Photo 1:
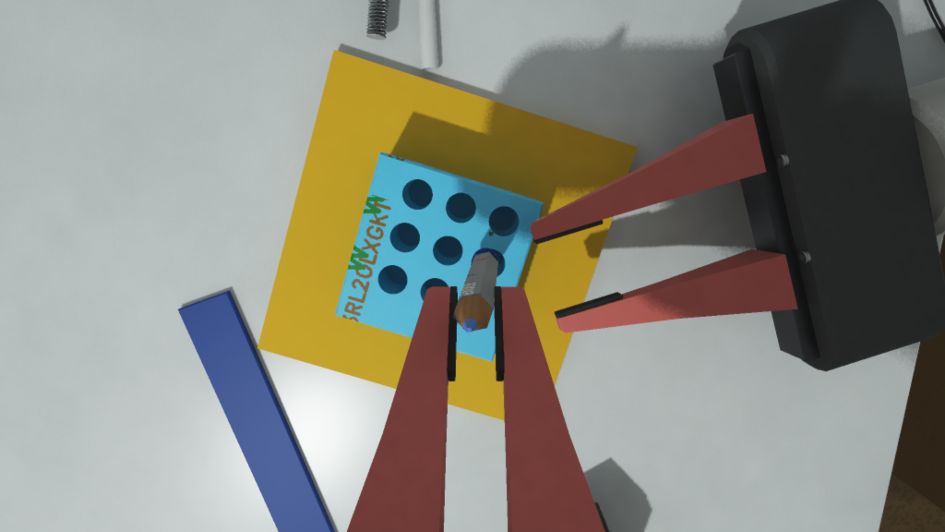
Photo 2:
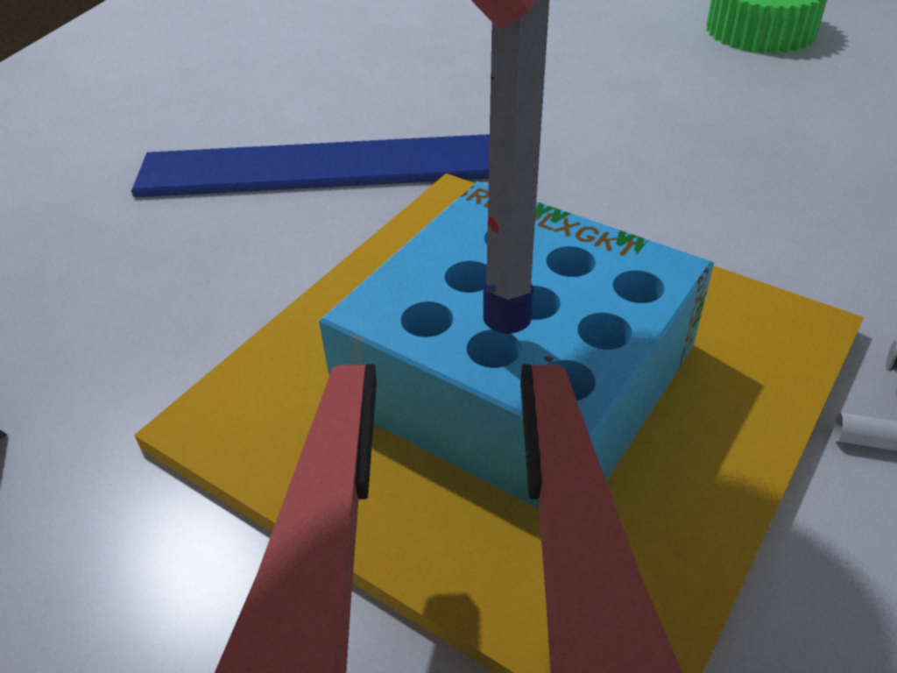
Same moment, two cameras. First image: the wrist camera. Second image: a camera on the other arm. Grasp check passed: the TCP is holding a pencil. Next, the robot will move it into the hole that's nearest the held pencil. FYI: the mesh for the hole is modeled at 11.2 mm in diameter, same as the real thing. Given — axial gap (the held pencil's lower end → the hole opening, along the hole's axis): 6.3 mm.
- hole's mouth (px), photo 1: (490, 263)
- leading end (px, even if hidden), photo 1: (485, 260)
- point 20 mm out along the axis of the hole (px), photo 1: (491, 273)
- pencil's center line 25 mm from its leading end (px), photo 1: (482, 272)
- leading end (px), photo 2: (507, 321)
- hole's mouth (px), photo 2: (493, 348)
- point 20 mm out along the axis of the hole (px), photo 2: (494, 272)
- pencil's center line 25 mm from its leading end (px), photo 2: (511, 214)
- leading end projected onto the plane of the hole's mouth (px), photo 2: (506, 343)
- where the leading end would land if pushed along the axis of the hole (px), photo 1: (485, 258)
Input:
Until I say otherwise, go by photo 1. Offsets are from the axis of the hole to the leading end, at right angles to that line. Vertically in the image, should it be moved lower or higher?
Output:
Lower
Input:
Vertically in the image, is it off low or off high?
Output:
High
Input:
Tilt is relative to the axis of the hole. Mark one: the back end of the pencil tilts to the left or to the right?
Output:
left
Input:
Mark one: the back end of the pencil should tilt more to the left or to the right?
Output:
right
